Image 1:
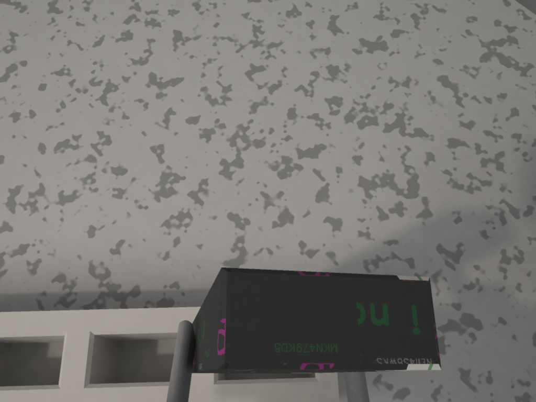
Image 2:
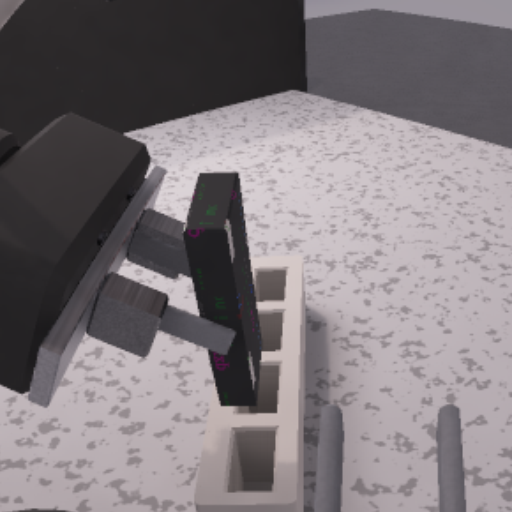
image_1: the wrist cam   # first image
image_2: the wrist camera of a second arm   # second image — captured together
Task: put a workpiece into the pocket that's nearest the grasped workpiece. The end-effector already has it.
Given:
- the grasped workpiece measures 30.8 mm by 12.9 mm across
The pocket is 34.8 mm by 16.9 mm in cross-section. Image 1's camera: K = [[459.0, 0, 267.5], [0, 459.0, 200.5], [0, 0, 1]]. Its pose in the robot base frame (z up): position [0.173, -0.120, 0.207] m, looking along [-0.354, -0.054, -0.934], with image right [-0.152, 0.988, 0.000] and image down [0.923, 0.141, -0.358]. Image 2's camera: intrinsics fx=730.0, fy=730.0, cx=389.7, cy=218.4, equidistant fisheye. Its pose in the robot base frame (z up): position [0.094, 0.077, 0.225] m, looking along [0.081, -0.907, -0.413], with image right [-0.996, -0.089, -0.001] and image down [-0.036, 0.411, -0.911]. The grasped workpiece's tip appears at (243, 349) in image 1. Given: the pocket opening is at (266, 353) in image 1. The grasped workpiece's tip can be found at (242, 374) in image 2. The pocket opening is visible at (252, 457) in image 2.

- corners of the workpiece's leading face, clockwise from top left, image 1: (193, 328), (292, 330), (293, 370), (191, 370)
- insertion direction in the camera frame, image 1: [0.00, 0.36, 0.93]
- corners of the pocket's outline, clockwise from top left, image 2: (234, 429), (275, 428), (272, 488), (226, 489)
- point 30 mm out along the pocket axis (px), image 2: (243, 397)
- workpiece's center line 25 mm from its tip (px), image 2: (233, 325)
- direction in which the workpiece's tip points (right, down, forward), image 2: [-0.01, 0.81, 0.59]
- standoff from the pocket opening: 35.6 mm
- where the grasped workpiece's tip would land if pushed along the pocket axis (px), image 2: (252, 446)
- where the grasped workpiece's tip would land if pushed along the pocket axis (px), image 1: (248, 355)
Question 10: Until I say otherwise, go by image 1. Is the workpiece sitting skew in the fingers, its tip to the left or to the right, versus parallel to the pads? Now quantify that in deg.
12 degrees left
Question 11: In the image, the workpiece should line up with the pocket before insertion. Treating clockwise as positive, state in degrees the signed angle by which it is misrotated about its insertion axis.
+2°
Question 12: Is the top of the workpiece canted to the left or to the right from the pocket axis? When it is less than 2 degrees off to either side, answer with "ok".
right
